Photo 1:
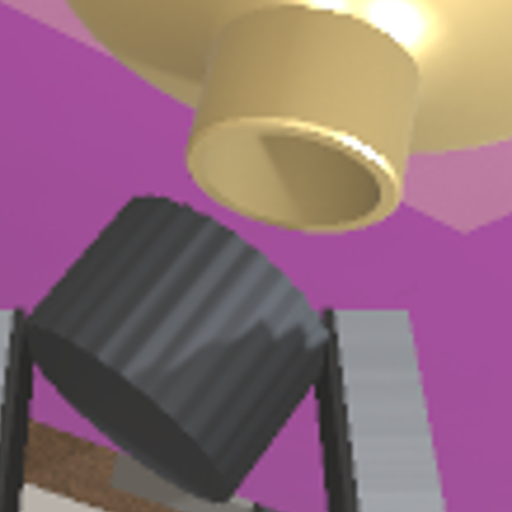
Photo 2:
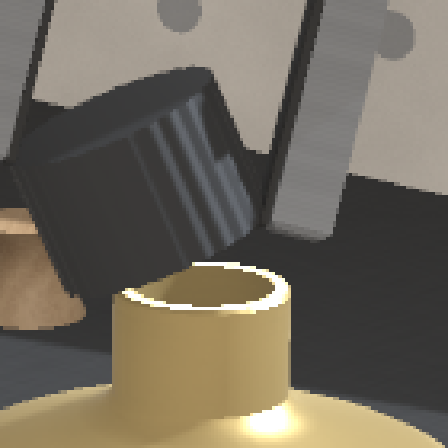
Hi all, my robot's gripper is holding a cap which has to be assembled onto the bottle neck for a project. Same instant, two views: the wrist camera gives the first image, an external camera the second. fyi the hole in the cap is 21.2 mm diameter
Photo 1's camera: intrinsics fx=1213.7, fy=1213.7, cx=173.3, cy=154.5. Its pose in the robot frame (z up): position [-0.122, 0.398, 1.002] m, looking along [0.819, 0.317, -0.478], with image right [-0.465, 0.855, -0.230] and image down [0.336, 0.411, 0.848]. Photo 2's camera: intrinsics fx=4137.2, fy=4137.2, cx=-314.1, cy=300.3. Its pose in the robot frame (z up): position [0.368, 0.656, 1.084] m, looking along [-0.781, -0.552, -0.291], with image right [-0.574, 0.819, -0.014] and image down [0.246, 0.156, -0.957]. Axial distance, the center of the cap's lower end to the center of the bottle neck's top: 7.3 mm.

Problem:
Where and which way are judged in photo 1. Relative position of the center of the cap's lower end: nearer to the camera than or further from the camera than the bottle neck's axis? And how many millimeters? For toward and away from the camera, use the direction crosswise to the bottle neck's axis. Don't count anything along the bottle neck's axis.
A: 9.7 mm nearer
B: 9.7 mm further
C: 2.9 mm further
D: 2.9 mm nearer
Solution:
B
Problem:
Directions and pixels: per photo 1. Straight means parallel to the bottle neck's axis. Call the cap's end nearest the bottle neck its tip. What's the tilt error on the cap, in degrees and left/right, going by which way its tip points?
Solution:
24° right
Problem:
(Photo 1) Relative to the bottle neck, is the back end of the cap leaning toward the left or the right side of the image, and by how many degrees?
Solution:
Toward the left side, 24 degrees
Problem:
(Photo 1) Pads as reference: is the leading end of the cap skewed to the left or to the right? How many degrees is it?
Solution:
right, 37°
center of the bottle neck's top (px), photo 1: [290, 181]
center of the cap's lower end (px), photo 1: [225, 284]
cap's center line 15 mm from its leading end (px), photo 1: [129, 404]
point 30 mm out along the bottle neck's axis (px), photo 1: [221, 502]
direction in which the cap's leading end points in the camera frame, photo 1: [0.61, -0.69, 0.39]
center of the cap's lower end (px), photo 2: [166, 246]
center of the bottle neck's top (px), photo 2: [202, 285]
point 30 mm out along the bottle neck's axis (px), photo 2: [208, 28]
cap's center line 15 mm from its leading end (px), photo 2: [113, 126]
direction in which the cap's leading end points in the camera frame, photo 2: [0.42, 0.88, 0.22]
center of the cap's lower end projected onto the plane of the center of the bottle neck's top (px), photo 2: [164, 309]
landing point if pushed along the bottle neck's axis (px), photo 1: [240, 218]
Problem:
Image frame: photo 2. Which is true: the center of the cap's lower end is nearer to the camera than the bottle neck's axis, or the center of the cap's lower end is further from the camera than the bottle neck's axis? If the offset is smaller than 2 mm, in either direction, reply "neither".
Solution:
nearer
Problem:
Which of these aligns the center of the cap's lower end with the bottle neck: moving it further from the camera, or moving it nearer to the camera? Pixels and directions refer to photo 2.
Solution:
further
